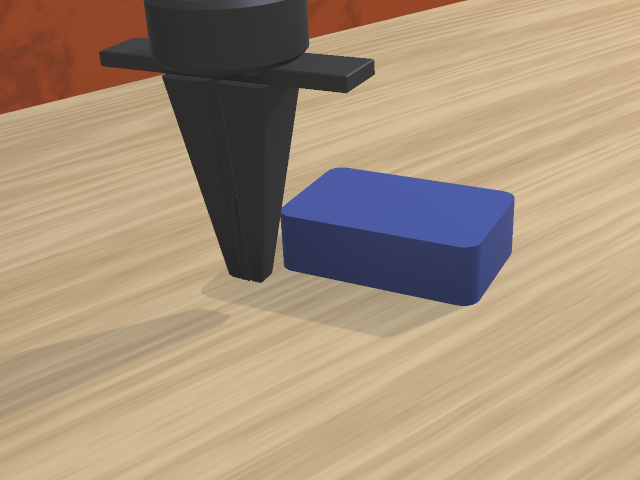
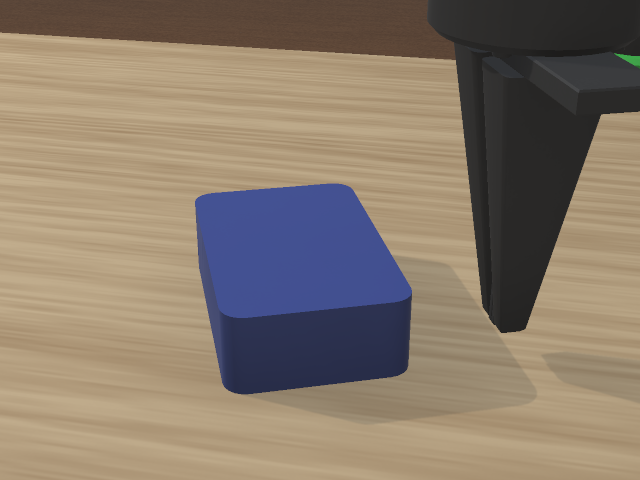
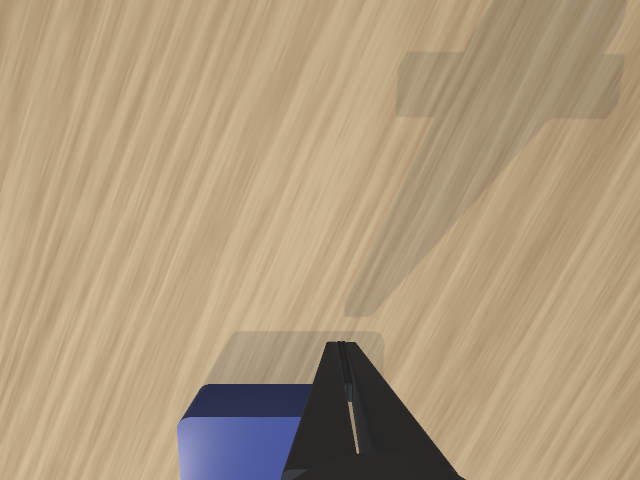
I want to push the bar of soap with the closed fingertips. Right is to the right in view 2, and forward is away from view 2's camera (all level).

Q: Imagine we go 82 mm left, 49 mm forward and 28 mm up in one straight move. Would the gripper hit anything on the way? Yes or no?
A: Yes
